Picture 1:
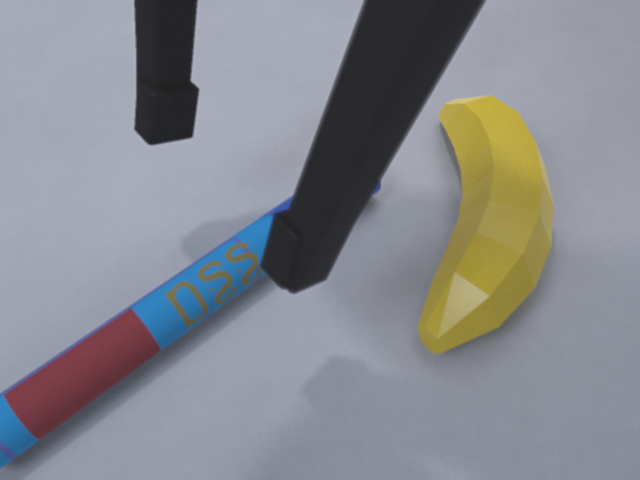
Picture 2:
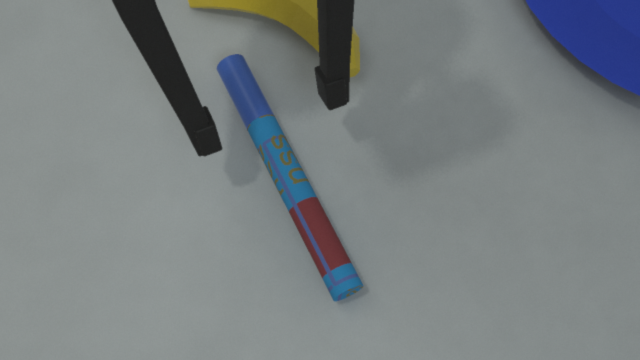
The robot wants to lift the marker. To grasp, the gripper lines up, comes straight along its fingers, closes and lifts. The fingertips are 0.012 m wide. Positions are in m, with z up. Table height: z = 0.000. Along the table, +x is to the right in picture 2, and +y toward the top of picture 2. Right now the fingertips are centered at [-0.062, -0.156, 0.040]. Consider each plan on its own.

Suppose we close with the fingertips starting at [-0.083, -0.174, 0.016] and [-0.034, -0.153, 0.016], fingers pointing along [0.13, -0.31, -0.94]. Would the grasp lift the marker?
No.

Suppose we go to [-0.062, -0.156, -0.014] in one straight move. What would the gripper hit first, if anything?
The table

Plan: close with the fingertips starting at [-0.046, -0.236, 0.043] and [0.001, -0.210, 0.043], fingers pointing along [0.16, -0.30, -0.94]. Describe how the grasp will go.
The fingers miss it, and close on air.

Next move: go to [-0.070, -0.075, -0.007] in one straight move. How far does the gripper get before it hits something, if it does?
About 0.045 m

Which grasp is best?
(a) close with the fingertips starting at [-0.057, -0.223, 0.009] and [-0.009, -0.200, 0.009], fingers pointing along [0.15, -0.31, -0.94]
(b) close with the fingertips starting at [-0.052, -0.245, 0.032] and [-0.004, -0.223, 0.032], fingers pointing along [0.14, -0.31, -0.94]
(a)

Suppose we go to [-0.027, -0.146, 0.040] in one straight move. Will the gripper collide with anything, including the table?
No
